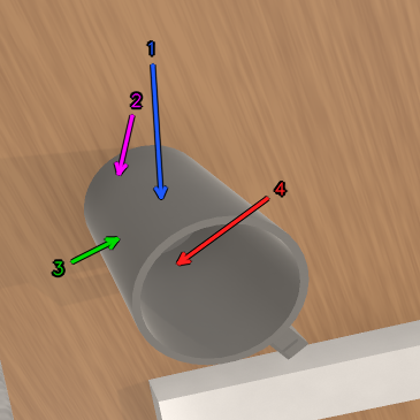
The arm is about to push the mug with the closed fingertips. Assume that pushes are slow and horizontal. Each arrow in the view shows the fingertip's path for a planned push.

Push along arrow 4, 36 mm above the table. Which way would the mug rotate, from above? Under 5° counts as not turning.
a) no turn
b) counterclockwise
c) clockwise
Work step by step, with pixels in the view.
The push goes from [267, 198] to [179, 263].
In the view, it goes mostly left.
The center of mass is at [180, 243]. Projected to the push's height, it's at [177, 238].
The push's line passes below the center of mass.
Pushing left, below the center of mass, turns it clockwise.
Answer: c
